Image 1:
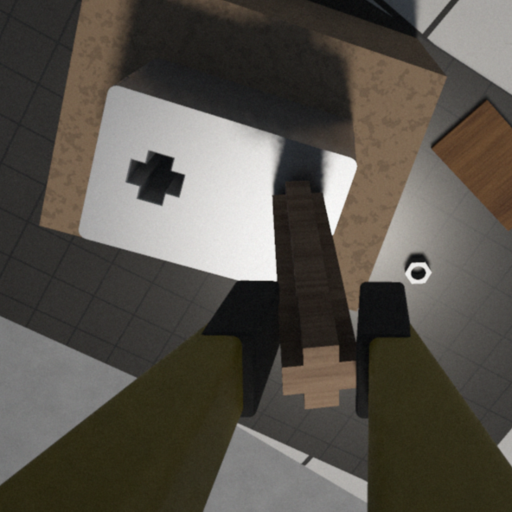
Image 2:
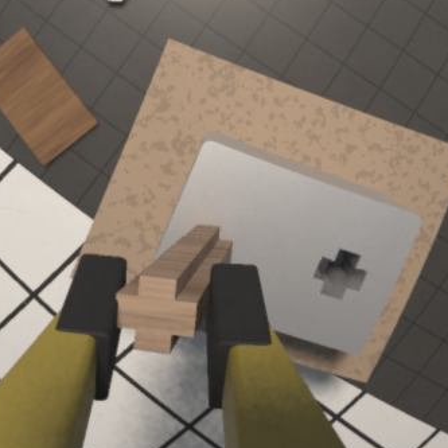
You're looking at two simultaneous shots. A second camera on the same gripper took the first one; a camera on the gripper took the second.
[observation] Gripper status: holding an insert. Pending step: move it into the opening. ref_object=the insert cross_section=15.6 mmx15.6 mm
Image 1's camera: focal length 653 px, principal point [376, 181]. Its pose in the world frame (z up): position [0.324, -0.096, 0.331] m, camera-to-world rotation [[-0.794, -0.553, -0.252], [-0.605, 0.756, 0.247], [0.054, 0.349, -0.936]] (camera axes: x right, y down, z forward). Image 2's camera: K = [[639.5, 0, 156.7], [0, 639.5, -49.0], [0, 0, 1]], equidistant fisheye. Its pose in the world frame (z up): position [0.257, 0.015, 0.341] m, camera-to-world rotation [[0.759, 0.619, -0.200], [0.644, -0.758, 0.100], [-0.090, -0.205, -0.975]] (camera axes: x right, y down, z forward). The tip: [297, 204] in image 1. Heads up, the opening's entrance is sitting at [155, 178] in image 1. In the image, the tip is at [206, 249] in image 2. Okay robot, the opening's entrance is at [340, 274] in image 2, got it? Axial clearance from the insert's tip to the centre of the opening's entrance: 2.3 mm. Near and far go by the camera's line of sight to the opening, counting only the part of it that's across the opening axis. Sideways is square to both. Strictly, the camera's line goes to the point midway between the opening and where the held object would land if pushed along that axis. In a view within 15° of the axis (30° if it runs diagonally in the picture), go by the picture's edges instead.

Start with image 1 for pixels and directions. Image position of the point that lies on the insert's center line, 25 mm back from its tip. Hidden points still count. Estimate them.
[303, 245]
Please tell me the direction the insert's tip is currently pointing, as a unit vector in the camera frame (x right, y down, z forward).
[-0.17, -0.42, 0.89]
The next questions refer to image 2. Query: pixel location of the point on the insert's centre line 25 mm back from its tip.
[194, 264]
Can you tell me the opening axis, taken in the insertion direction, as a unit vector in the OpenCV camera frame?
[0.09, 0.20, 0.97]
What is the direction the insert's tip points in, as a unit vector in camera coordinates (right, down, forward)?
[0.20, 0.28, 0.94]
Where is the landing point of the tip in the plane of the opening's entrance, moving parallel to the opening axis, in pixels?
[206, 247]
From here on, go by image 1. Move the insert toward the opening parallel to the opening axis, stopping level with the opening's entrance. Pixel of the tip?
[298, 201]
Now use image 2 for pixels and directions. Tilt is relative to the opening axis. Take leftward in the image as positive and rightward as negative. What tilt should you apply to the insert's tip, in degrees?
5°
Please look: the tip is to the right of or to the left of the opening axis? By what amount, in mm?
36.9 mm left
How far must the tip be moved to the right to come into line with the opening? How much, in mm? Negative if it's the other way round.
36.9
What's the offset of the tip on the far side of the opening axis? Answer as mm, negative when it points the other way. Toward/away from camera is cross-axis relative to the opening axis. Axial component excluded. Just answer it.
-23.1
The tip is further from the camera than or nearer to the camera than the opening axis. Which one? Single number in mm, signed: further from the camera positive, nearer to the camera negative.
-23.1
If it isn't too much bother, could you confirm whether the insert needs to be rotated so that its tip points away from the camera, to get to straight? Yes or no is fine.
No
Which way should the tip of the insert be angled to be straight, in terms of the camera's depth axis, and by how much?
Toward the camera, 7°
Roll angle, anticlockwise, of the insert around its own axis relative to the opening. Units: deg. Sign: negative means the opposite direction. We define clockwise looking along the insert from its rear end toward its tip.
18
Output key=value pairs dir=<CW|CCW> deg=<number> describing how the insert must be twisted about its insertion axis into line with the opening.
dir=CW deg=18
